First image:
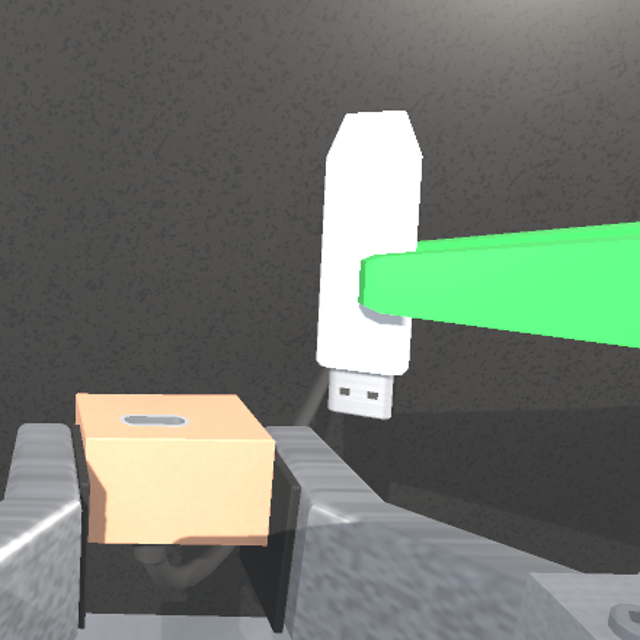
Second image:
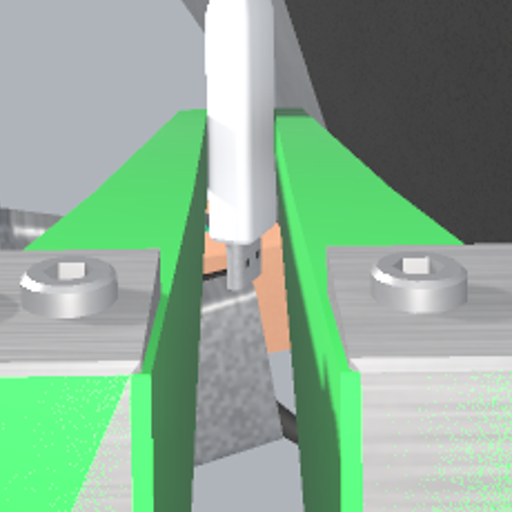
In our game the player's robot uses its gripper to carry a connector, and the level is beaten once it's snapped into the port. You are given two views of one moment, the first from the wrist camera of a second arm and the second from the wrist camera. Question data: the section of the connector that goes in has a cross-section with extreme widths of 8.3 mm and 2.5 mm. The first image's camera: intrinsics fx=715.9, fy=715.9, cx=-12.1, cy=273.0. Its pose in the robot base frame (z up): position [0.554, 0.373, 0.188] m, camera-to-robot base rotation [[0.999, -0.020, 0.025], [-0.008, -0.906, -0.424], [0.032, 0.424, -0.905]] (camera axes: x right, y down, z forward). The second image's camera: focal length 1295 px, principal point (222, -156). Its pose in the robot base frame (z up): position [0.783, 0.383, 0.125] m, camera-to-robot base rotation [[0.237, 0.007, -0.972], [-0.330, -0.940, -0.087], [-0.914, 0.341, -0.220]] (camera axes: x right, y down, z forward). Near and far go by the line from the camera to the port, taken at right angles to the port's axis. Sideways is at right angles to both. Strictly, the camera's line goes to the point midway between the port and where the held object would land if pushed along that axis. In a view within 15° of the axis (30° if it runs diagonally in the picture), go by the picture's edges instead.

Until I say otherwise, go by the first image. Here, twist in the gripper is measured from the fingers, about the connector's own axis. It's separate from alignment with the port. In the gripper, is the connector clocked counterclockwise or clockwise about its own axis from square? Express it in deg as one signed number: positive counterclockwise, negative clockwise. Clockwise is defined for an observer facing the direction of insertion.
-23.2
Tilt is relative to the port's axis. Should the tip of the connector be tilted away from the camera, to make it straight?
Yes
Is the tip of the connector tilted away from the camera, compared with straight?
No
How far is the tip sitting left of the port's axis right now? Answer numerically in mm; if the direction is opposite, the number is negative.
-28
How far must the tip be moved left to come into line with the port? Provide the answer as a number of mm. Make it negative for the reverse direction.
28
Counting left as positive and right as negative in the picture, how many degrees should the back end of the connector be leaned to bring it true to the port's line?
-1.7°
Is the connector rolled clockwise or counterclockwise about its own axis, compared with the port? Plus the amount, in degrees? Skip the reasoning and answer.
clockwise, 33.7 degrees
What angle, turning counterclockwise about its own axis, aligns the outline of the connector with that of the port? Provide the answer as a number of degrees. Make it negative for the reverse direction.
33.7
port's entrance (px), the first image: (154, 420)
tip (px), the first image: (358, 413)
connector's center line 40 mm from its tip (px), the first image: (374, 137)
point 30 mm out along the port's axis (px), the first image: (163, 217)
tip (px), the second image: (244, 281)
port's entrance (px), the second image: (204, 222)
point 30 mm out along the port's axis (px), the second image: (185, 37)
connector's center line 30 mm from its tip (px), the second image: (240, 64)
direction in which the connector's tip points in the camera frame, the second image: [0.02, 1.00, 0.03]
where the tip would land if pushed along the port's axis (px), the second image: (245, 289)
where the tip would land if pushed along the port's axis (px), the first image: (357, 420)
